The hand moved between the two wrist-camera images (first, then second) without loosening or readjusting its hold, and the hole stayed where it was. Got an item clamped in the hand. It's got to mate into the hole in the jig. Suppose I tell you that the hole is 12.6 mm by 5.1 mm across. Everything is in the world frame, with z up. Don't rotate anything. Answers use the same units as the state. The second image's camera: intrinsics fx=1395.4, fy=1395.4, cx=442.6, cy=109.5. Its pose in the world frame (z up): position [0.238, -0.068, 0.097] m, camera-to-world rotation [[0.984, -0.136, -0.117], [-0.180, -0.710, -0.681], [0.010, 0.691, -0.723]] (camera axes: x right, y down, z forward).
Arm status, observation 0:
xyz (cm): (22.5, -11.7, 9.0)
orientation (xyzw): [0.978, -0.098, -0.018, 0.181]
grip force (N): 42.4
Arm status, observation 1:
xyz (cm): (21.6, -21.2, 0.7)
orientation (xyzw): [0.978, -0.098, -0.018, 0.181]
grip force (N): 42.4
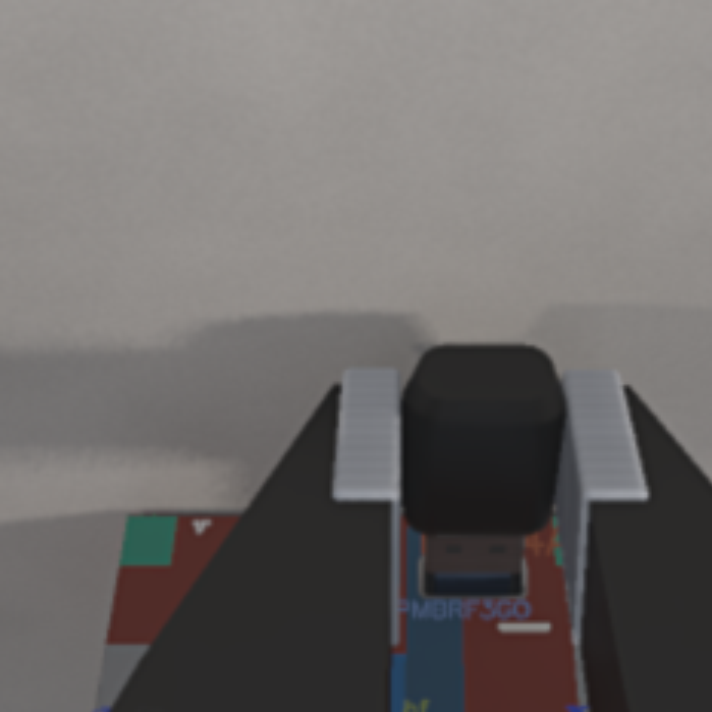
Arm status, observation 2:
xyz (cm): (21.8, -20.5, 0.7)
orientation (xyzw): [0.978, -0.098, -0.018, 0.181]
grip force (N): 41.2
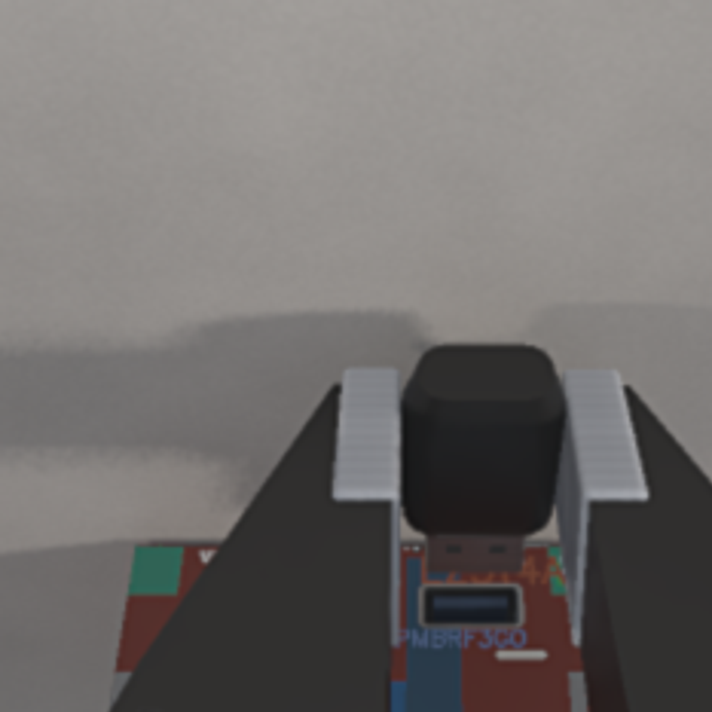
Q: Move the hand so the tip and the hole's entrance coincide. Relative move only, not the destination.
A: (-0.2, -1.3, 0.0)
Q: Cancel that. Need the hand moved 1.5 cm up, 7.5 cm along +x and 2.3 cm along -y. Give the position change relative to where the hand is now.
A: (7.5, -2.3, 1.5)
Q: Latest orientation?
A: [0.978, -0.098, -0.018, 0.181]
